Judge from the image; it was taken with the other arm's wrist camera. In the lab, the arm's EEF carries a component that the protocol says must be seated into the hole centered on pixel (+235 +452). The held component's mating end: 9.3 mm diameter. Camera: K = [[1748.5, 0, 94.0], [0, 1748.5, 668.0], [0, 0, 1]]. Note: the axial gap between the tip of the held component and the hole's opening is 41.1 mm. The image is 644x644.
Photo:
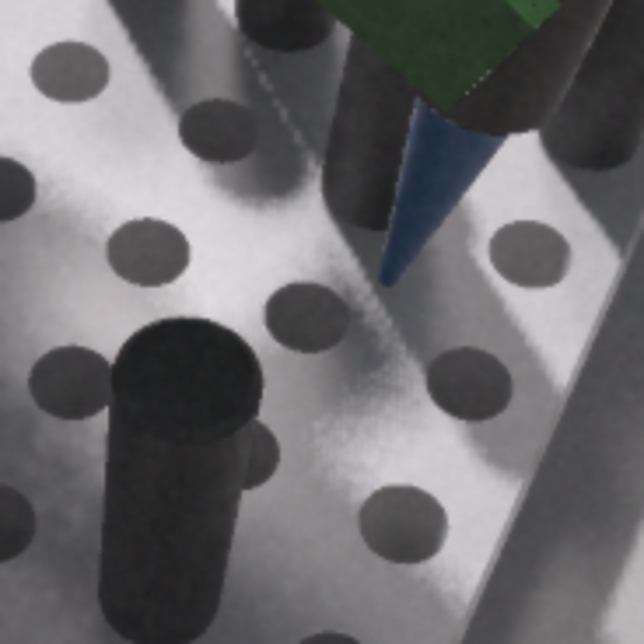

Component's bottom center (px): (387, 280)
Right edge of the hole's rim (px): (279, 462)
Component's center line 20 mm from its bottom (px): (466, 107)
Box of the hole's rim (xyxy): [190, 413, 280, 491]
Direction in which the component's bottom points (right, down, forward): [-0.19, 0.53, 0.83]
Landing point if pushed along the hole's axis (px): (323, 498)
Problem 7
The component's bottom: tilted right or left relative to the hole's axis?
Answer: Left
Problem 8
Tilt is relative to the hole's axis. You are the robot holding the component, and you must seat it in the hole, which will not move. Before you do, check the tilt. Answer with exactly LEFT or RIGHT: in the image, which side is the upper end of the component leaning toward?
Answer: RIGHT
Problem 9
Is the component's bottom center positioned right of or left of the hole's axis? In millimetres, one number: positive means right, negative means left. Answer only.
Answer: 11.0
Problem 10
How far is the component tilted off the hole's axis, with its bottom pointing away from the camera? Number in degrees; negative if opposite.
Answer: -11
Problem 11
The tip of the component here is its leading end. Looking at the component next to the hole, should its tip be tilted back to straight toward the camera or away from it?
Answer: Its tip should be tilted back away from the camera.
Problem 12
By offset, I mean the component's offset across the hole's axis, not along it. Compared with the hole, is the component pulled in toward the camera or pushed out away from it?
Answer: Pulled in
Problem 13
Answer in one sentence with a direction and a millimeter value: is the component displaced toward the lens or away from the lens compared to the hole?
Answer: It is displaced 3.4 mm toward the lens.
